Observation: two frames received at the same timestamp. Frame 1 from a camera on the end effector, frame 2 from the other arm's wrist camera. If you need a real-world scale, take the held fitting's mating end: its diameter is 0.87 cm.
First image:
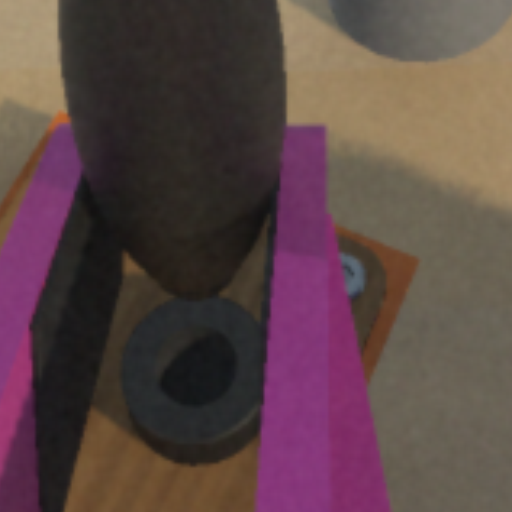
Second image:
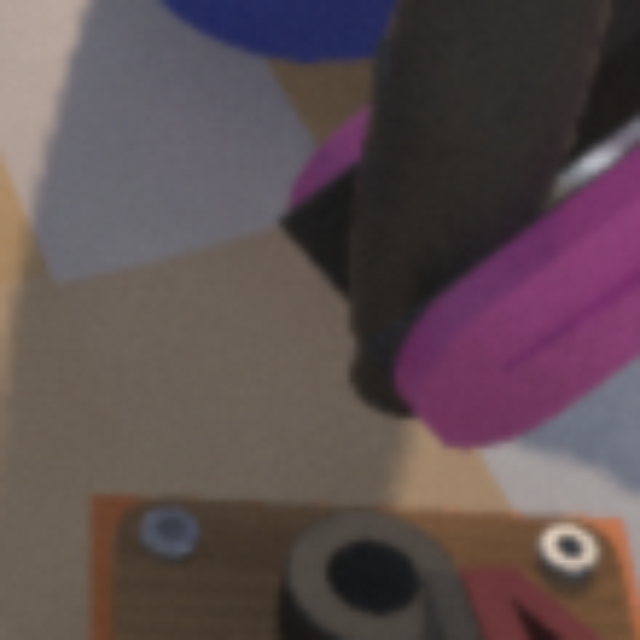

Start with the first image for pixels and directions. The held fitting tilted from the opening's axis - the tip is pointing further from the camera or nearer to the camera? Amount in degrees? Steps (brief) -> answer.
If it were straight, the held fitting would be seen about 24° from end-on
It's seen about 20° from end-on
Its rear end leans 24 - 20 = 4° nearer to the camera, so its tip points further from the camera
=> Further, 4°
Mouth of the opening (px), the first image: (196, 365)
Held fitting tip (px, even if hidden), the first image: (195, 258)
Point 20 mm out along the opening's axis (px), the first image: (184, 291)
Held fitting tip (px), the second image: (395, 385)
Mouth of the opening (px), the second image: (373, 576)
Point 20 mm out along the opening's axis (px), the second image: (405, 434)
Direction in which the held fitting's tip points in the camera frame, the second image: [-0.13, 0.81, 0.57]
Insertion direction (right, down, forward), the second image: [-0.07, 0.78, 0.62]
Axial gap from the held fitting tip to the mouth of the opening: 25.5 mm
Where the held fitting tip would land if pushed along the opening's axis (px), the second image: (355, 569)
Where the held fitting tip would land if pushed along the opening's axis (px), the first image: (209, 355)
